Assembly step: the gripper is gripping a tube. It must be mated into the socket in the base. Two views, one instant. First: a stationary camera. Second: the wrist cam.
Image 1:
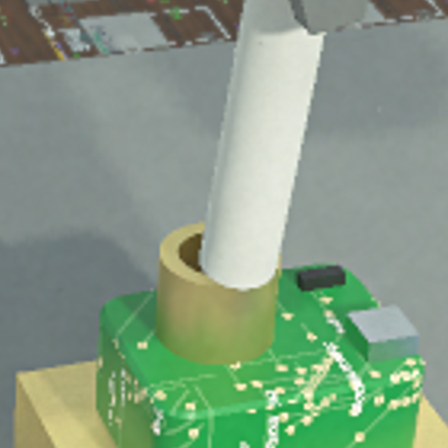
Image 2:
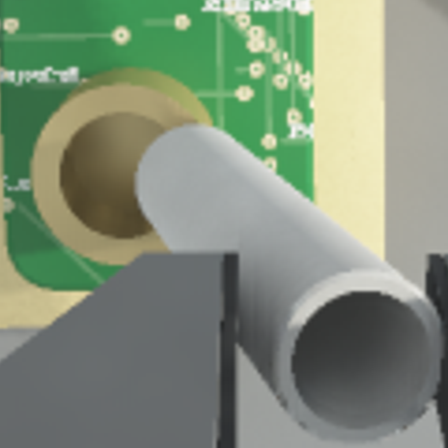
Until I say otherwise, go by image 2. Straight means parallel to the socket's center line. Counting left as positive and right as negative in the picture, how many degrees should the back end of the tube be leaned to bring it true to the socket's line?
11°

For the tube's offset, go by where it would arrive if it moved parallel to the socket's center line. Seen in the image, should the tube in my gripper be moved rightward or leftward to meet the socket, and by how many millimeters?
Leftward, 8.2 mm

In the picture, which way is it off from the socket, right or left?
right
